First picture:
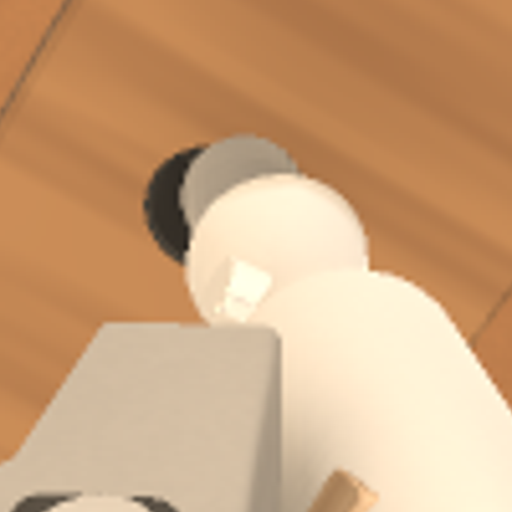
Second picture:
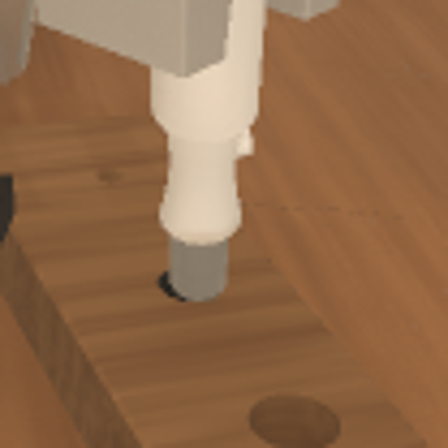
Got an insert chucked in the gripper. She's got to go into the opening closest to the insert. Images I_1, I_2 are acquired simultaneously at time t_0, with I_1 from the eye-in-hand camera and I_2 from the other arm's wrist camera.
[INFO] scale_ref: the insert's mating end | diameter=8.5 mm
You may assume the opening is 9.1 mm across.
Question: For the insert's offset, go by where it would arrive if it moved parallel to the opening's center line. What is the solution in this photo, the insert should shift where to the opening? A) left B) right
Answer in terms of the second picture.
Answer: A
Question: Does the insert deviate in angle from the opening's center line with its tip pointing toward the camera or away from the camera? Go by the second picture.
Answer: away
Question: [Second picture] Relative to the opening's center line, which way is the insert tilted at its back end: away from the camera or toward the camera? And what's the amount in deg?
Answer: toward, 16 degrees
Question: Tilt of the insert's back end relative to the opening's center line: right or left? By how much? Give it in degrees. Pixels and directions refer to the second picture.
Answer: left, 3 degrees
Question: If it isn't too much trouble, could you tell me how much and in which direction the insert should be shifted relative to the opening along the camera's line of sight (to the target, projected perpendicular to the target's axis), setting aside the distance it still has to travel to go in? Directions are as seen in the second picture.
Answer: 3 mm away from the camera
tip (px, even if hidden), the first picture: (241, 192)
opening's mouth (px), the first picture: (214, 210)
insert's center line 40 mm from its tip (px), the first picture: (363, 428)
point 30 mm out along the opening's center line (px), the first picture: (160, 421)
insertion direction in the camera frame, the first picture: [0.03, -0.52, 0.86]
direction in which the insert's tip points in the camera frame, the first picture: [-0.23, -0.42, 0.88]
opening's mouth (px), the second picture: (190, 284)
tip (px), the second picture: (198, 281)
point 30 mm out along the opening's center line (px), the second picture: (210, 108)
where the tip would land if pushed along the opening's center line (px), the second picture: (196, 297)
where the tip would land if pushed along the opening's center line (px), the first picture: (245, 175)
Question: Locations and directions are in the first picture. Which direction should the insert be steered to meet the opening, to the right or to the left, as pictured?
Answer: It should be steered to the left.
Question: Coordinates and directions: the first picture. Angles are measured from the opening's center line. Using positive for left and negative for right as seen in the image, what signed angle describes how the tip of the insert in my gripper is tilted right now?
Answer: 13°
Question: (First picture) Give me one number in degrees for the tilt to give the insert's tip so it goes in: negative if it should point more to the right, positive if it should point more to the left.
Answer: -13°
